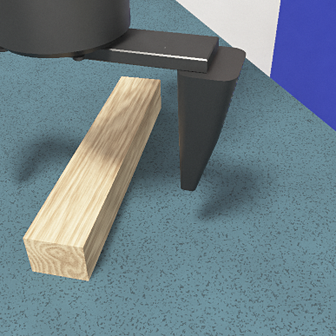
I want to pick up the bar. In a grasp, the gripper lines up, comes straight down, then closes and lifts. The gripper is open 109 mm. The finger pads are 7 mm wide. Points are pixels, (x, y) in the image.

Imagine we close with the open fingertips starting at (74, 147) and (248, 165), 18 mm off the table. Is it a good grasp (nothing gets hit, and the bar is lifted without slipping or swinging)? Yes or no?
Yes
